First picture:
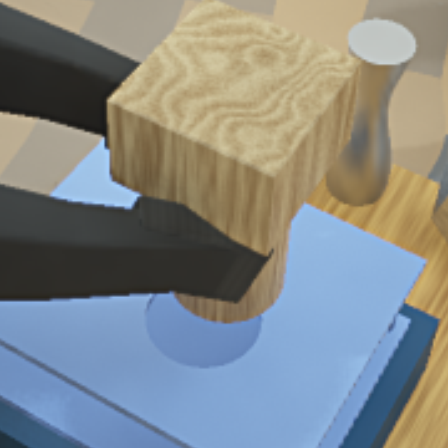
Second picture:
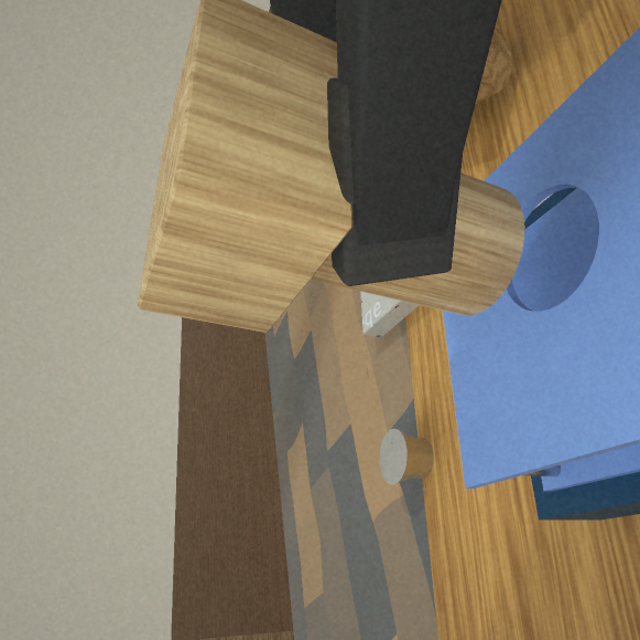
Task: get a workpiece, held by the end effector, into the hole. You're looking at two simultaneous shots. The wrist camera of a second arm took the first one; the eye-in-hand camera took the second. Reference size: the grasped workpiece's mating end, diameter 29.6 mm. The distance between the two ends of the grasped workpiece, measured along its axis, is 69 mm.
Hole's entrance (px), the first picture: [203, 317]
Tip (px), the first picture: [226, 273]
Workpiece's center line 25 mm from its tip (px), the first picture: [230, 210]
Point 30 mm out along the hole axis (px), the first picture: [208, 244]
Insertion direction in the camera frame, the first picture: [-0.08, 0.74, 0.67]
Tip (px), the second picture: [478, 252]
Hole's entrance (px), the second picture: [545, 248]
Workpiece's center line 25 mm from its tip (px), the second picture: [383, 224]
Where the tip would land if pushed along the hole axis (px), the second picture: [536, 268]
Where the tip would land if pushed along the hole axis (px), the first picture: [223, 315]
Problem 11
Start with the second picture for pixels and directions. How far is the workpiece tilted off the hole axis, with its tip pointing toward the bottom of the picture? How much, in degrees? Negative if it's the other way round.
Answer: 1
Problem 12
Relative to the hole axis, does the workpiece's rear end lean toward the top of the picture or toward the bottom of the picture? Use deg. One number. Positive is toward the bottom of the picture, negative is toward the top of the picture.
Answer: -1
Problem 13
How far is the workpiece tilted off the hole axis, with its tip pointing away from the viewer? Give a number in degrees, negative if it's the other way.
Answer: 0
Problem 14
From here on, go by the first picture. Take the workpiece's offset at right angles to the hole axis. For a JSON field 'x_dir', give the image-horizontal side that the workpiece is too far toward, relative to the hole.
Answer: right
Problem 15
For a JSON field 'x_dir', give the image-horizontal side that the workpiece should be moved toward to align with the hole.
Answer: left
